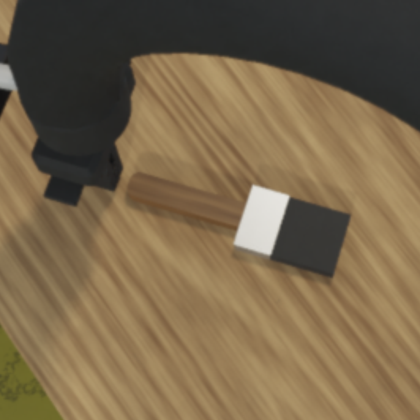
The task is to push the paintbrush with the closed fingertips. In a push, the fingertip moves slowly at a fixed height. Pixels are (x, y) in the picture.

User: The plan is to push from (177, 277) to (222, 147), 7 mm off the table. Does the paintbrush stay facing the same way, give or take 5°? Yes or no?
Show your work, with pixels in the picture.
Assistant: In the picture, it goes mostly up.
The center of mass is at (252, 220).
The push's line passes left of the center of mass.
Pushing up, left of the center of mass, turns it clockwise.
Answer: No
